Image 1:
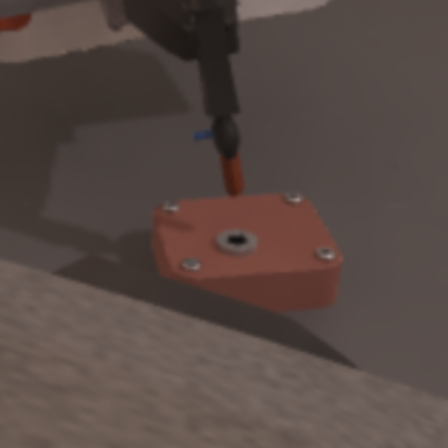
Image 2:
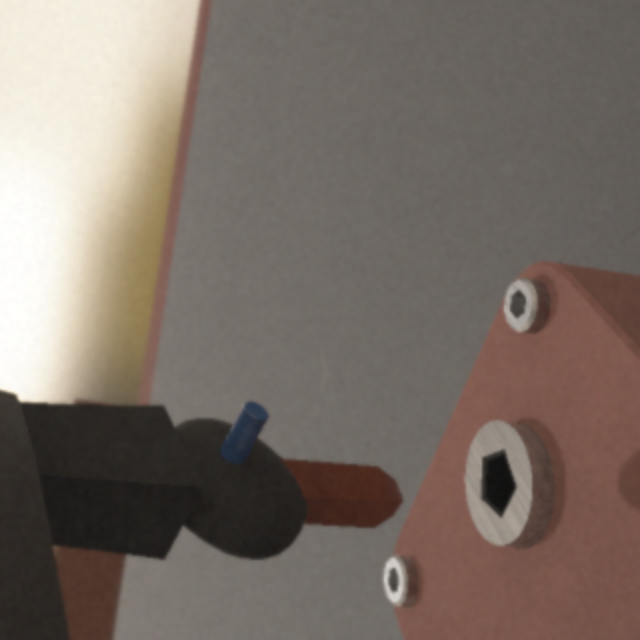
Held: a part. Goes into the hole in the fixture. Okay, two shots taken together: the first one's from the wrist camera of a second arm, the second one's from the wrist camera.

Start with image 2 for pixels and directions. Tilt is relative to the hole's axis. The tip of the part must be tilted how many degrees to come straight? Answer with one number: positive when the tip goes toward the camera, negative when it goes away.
+16°
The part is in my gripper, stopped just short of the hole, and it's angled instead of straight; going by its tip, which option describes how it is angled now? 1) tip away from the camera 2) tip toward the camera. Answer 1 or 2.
1
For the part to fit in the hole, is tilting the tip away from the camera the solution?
No
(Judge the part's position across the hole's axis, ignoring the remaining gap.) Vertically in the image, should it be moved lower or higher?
Higher
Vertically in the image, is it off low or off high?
Low
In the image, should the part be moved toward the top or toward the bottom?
Top
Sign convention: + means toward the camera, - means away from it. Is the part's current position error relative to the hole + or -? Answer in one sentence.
The error is +.
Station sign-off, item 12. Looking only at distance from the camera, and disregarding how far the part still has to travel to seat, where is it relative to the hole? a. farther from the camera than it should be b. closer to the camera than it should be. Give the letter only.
b
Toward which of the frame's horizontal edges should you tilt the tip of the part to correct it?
Toward the bottom edge
